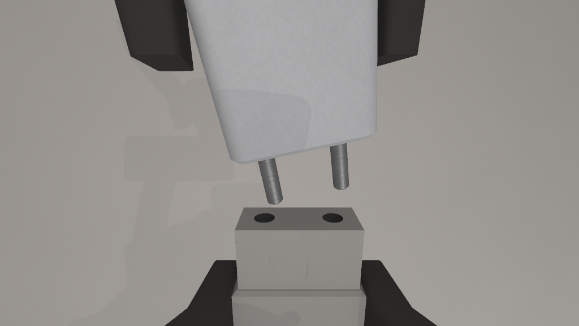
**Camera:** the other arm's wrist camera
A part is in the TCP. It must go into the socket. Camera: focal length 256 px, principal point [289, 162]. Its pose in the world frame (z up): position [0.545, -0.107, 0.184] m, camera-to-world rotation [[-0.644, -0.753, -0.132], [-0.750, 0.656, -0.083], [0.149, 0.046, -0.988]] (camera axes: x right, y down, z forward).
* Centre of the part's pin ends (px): [308, 193]
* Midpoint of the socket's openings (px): [298, 217]
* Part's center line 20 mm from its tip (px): [298, 126]
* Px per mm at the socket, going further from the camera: 1.7
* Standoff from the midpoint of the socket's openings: 6 mm
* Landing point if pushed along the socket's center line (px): [308, 213]
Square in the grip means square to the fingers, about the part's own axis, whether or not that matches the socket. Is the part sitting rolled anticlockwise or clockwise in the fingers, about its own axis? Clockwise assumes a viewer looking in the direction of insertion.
Clockwise
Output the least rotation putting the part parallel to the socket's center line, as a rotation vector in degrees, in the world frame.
[9, 8, -11]
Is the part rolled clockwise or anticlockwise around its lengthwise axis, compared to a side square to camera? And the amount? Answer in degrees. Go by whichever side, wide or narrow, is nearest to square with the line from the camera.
8° anticlockwise
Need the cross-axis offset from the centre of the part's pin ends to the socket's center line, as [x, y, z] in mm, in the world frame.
[1.7, 2.7, 1.9]
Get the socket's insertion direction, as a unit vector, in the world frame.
[-0.76, 0.61, -0.21]
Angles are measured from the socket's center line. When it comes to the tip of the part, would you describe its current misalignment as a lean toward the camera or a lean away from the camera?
Away
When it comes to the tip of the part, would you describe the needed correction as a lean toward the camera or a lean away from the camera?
Toward
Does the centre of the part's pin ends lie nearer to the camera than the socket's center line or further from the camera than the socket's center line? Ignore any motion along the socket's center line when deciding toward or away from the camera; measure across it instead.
Further
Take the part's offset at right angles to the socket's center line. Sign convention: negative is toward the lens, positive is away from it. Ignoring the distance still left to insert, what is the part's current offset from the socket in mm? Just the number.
3
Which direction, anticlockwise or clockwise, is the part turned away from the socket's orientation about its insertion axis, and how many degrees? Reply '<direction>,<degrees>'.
anticlockwise,8
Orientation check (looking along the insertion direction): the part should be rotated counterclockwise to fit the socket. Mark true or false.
False
